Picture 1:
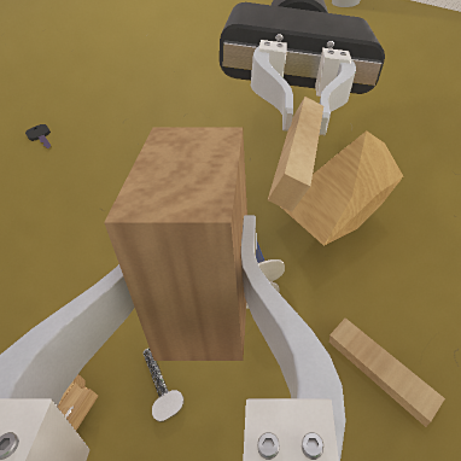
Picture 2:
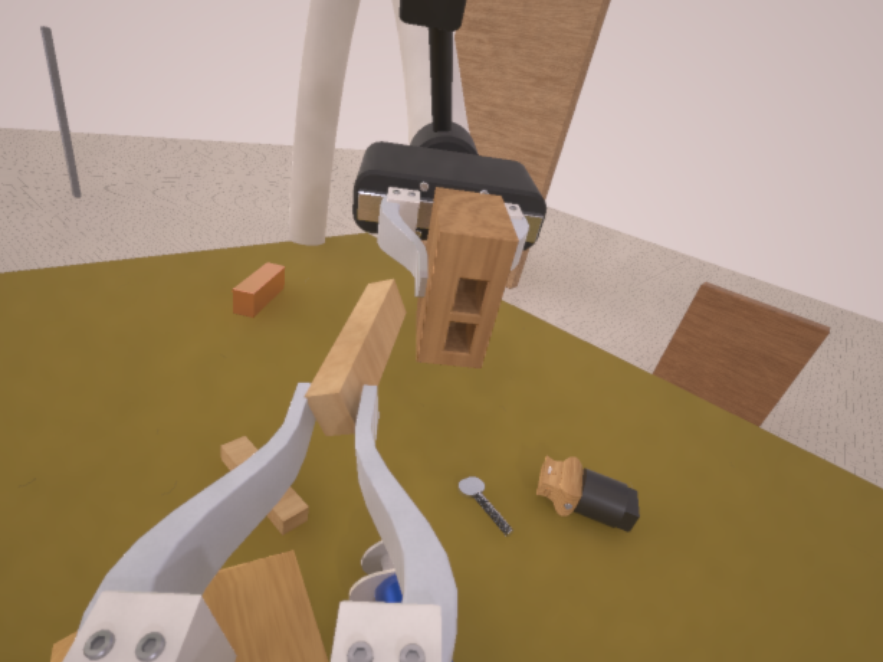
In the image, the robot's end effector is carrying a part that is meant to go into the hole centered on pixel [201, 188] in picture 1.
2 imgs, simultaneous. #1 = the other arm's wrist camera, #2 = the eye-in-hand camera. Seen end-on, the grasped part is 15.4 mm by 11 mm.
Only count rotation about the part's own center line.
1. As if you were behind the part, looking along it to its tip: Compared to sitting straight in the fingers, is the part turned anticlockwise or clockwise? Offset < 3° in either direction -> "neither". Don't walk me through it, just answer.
Anticlockwise
